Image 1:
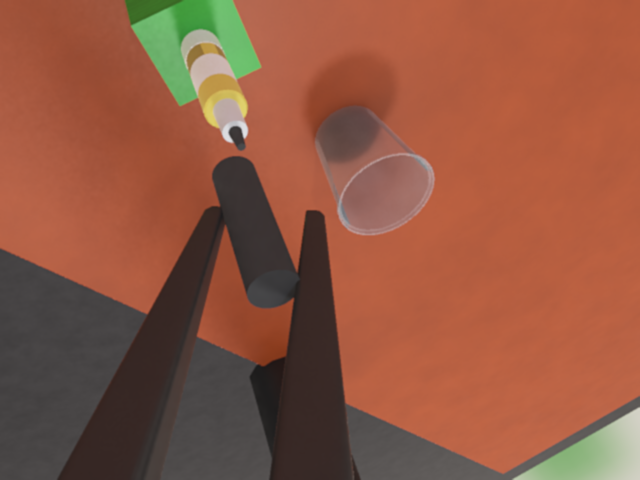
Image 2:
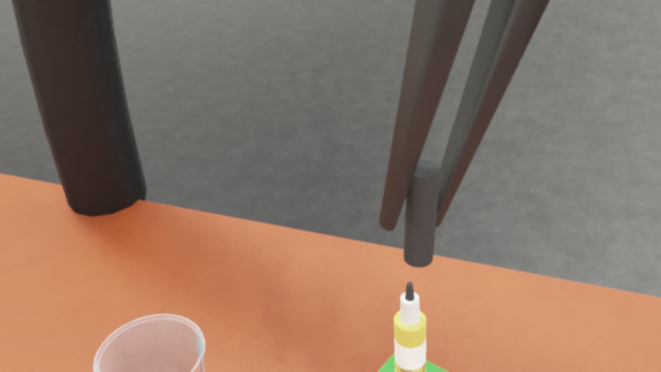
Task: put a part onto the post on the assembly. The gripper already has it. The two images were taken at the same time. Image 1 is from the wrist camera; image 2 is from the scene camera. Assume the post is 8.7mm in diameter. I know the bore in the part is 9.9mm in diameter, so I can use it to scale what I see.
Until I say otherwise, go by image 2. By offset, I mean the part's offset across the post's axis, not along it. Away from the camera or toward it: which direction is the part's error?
Away from the camera.

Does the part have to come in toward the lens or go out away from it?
in

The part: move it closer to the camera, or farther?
Closer

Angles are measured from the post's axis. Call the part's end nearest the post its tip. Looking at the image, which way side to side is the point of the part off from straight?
Left

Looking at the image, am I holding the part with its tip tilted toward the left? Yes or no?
Yes

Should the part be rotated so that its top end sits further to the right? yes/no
no

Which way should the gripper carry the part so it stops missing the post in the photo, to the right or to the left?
It should carry it to the left.

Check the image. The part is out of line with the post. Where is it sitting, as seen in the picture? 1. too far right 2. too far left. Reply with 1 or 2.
1

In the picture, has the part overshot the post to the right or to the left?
It has overshot to the right.
